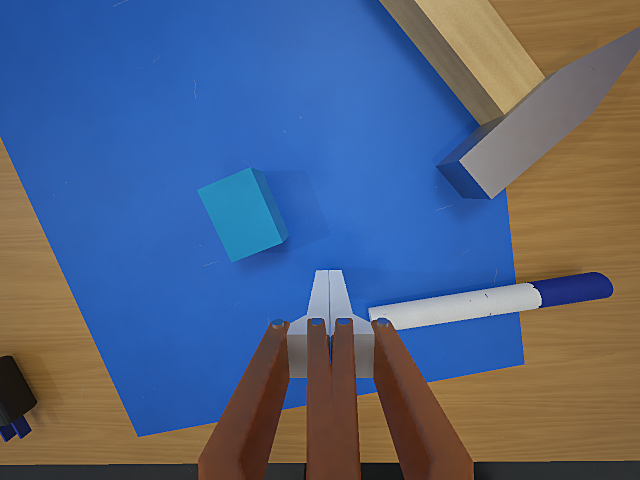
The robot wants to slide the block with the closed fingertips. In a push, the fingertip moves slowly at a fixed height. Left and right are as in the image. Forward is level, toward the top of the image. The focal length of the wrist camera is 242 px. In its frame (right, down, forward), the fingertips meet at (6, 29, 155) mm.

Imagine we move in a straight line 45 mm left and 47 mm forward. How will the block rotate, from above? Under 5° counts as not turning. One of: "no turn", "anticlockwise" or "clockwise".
anticlockwise

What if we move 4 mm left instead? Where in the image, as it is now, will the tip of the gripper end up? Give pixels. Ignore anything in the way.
(322, 285)

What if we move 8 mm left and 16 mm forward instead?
(315, 260)
